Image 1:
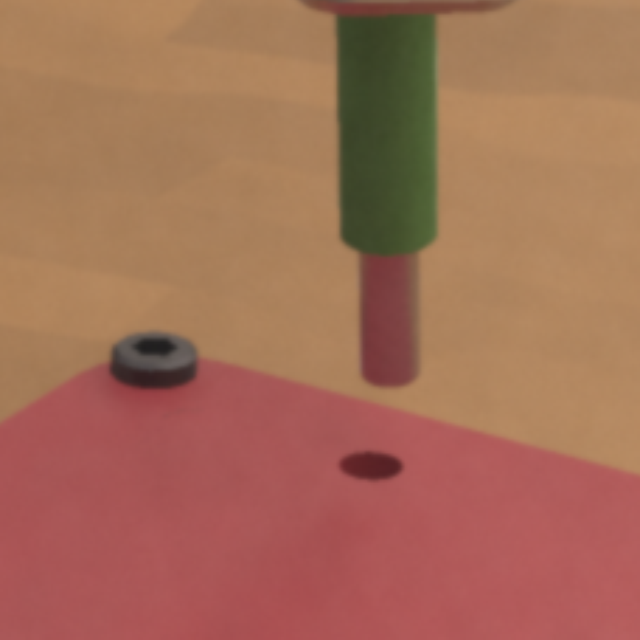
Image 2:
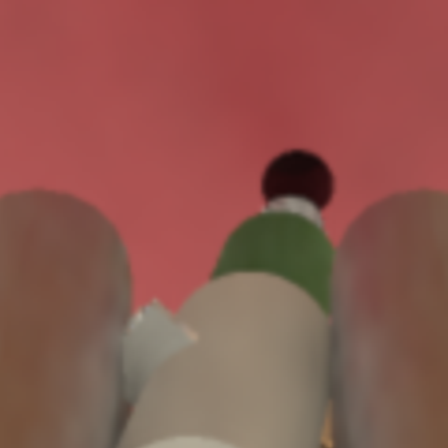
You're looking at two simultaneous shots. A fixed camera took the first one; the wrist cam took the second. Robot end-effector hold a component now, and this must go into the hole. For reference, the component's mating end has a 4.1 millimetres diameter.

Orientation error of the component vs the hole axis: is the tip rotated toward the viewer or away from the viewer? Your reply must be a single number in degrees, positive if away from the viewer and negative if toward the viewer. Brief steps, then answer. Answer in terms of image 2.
Tip at x=290, y=230
30 mm back along its center line: x=252, y=352
If it were straight, that would be at x=301, y=401
The difference has a component of 51.4 px toward the viewer
At about 19.56 px/mm, that's 51.4 / 19.56 = 2.6 mm
Its back end leans asin(2.6 / 30) = 5° that way, so its tip points away from the viewer
Answer: 5
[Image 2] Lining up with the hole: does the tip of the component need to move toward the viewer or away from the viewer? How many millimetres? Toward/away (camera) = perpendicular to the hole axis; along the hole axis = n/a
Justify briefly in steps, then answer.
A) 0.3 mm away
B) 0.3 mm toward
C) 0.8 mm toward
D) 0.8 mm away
Image 2: tip at x=290, y=230, hole at x=297, y=185
Image 1: tip at x=390, y=373, hole at x=371, y=465
Let g be the gap along the axis, d the offset away from image 2's camera, and s the offset to the right in image 2
s ≈ -0.6 mm
In image 2 it looks 2.6 mm out along the axis: 0.26 g + 0.96 d + 0.01 s = 2.6
In image 1 it looks 6.2 mm out along the axis: 0.9 g + 0.13 d + 0.41 s = 6.2
Solving: g = 7.0 mm, d = 0.8 mm
Answer: C
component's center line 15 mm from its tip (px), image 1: x=388, y=172
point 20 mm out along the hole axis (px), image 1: x=387, y=189
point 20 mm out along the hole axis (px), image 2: x=305, y=282
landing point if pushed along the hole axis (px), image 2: x=288, y=198
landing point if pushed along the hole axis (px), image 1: x=384, y=468
